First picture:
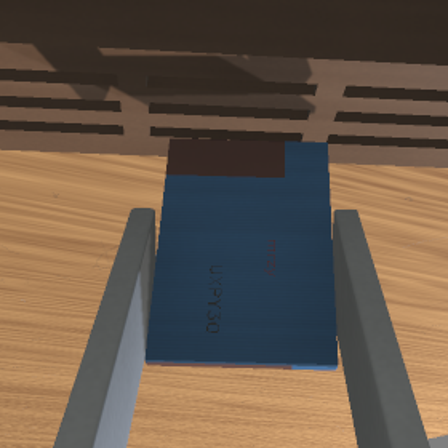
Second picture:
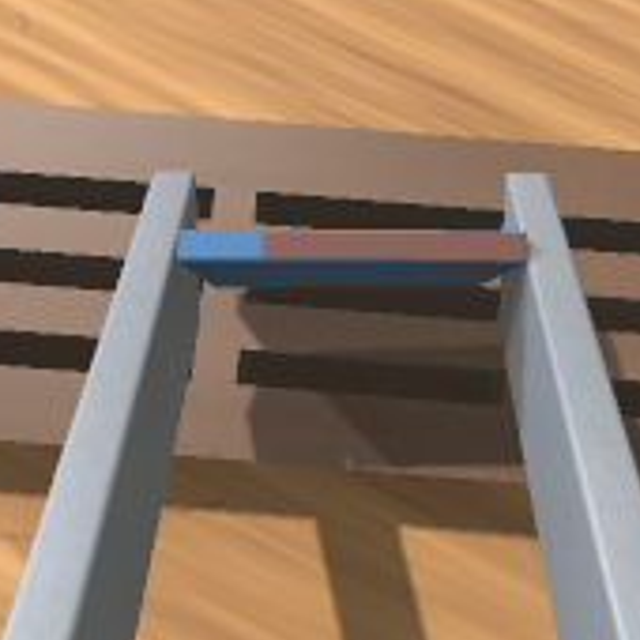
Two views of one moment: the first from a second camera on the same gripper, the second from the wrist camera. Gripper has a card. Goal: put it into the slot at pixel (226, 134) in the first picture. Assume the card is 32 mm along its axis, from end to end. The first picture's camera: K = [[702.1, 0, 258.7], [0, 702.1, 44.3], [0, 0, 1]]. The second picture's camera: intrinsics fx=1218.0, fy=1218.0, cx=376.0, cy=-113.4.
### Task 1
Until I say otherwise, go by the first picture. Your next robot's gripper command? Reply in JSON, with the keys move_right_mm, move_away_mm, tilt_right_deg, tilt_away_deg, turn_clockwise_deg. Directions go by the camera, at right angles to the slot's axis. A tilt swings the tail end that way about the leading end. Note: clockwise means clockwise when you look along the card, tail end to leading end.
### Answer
{"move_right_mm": -3.5, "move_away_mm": 6.0, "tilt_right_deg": 1, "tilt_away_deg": 2, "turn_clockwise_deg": 4}
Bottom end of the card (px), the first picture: (248, 143)
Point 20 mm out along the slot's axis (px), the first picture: (223, 254)
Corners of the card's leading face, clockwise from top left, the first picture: (169, 137), (327, 141), (326, 148), (170, 144)
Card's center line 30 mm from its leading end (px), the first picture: (242, 349)
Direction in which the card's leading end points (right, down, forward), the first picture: [0.02, -0.78, 0.62]
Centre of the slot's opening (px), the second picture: (381, 217)
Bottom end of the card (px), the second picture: (344, 276)
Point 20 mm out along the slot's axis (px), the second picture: (387, 183)
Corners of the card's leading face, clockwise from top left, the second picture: (215, 263), (472, 265), (473, 288), (214, 287)
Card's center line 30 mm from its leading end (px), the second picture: (353, 248)
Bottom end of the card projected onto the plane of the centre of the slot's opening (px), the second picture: (344, 280)
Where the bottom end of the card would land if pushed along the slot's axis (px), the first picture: (248, 116)
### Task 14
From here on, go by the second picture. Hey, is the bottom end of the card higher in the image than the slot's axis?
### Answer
No
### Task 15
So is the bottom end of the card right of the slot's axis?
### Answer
No
